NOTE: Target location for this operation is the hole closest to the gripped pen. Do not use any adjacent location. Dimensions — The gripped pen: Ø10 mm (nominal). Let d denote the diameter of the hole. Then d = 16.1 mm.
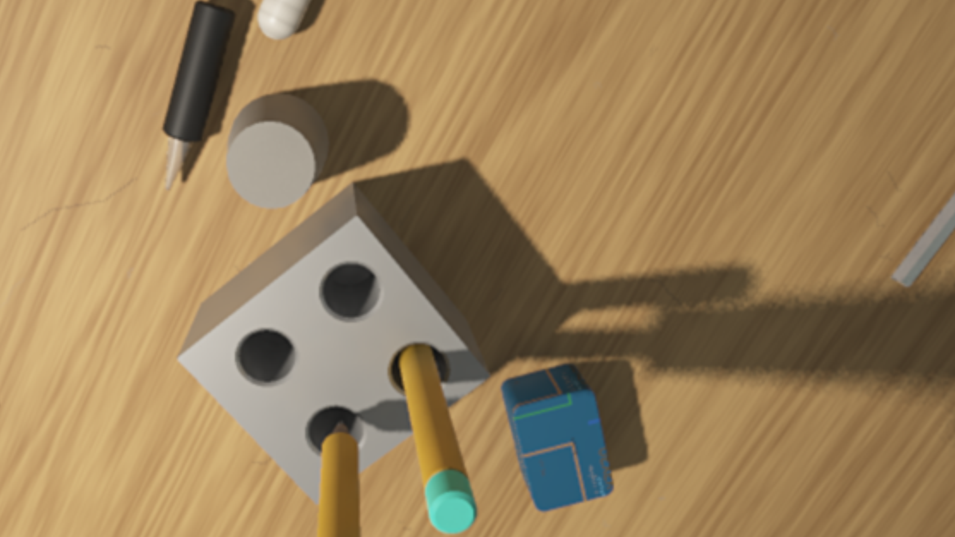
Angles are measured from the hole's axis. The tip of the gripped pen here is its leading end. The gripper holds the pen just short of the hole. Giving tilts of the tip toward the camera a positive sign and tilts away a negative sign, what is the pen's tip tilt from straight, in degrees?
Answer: +3°

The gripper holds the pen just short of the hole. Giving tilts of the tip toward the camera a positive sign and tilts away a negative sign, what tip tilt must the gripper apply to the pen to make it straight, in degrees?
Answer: -3°

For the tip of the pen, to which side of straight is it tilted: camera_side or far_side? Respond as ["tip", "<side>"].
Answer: ["tip", "camera_side"]

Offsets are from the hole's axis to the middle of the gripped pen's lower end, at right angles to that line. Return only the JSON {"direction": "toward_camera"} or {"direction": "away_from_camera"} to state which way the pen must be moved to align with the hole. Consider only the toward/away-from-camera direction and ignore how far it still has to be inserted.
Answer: {"direction": "away_from_camera"}

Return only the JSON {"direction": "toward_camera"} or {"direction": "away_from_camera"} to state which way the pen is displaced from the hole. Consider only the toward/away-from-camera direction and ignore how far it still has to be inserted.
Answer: {"direction": "toward_camera"}

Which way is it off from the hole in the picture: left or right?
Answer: Right
